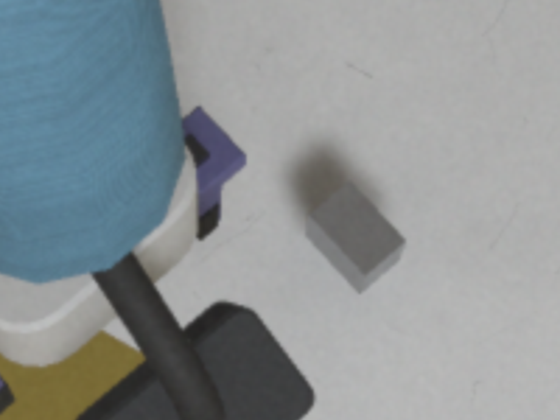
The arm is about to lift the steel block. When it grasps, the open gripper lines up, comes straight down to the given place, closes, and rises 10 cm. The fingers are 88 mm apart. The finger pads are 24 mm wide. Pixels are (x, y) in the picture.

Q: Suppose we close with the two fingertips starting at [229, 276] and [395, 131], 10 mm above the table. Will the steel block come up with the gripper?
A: Yes
